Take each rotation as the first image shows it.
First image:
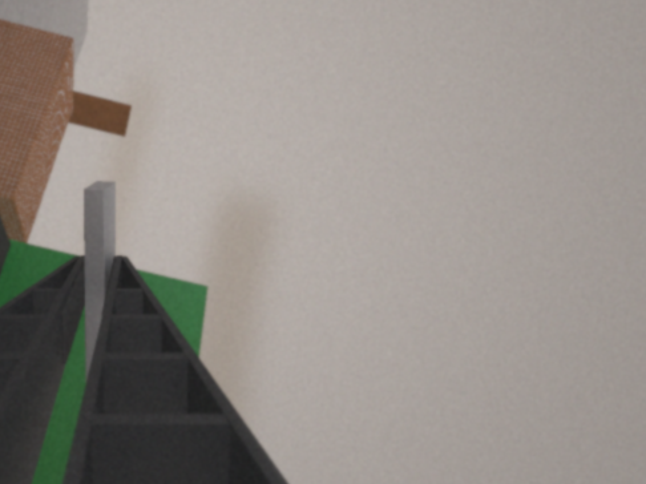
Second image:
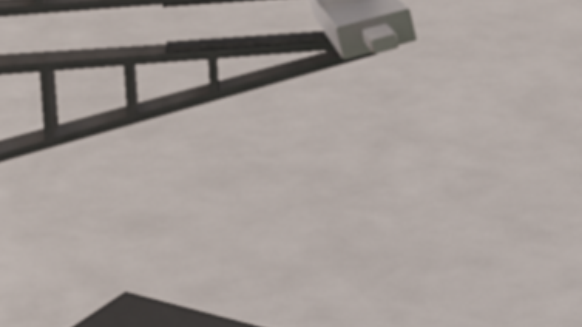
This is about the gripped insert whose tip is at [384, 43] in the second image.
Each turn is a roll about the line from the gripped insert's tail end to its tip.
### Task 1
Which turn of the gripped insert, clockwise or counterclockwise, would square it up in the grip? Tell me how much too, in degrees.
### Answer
counterclockwise, 10.7°
